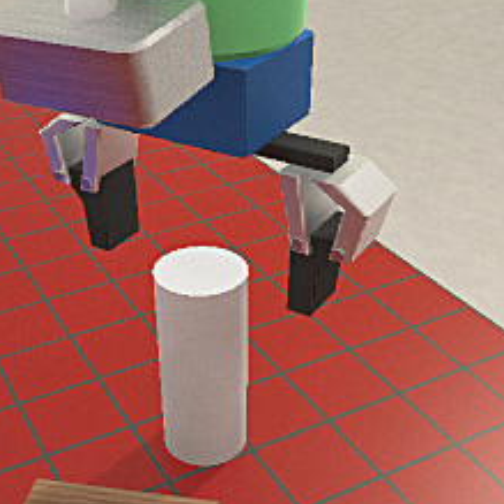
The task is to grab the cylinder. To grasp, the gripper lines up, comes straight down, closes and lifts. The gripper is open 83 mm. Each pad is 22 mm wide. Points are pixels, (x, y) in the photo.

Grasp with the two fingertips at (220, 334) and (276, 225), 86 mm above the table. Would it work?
No
